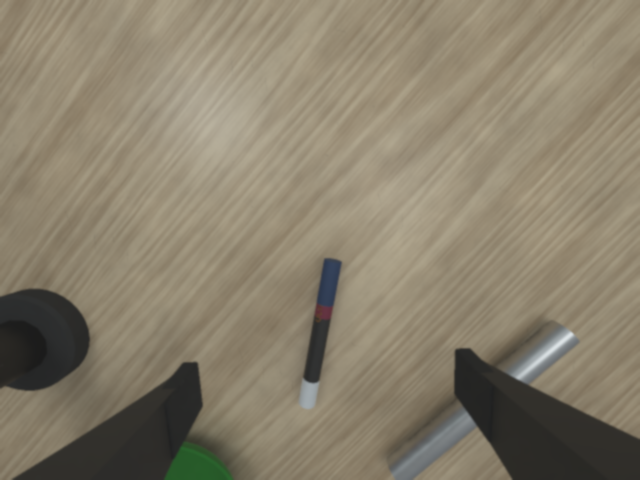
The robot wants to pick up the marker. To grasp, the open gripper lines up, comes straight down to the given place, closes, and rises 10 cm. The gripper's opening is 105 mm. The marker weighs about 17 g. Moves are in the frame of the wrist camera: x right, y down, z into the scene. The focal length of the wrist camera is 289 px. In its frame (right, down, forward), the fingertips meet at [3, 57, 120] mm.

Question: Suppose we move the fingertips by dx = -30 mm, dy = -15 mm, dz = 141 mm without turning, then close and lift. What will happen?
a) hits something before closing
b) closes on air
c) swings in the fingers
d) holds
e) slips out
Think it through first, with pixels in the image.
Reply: Open fingertips: [232, 289] and [348, 283]
Their height above the table: 5 mm
Way in: clear.
The fingers overlap it by 11 mm from their tips.
Width at the pads: 16 mm
Once gripped, the pads press on it head-on.
Weight: about 17 g
Center of mass: [319, 333], 46 mm horizontally from the middle of where it's gripped
The pads can hold that.
Answer: d
